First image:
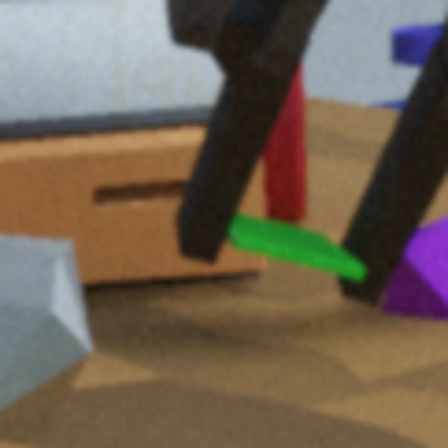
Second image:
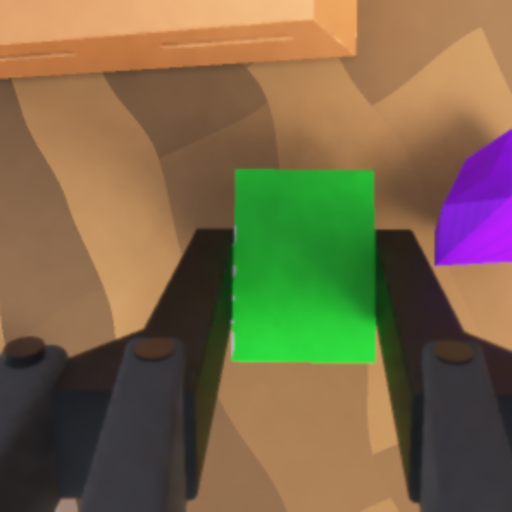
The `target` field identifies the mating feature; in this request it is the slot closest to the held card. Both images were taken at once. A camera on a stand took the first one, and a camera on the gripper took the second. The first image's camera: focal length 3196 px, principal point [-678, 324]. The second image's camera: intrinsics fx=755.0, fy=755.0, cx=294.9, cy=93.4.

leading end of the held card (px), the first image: [261, 223]
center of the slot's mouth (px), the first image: [158, 192]
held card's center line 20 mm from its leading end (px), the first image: [284, 245]
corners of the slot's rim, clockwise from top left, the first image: [94, 188], [223, 178], [223, 195], [94, 205]
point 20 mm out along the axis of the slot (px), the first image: [177, 210]
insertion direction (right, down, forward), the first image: [0.07, -0.22, 0.97]
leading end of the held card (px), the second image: [304, 169]
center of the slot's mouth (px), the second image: [222, 41]
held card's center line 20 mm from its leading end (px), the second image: [304, 287]
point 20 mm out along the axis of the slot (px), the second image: [218, 150]
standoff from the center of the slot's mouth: 23.4 mm
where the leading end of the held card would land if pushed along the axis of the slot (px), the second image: [306, 40]
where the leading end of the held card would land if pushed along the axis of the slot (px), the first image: [236, 201]
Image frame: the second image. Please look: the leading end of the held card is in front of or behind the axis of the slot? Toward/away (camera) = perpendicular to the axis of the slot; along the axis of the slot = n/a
in front
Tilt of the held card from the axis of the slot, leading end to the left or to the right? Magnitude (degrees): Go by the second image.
0°
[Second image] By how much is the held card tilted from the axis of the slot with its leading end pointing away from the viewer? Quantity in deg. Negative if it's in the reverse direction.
-1
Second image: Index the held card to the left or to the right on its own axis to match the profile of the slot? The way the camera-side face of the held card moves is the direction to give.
left
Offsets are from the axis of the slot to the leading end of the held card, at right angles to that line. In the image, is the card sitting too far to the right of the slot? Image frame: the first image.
Yes
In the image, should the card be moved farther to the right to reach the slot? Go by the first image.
No
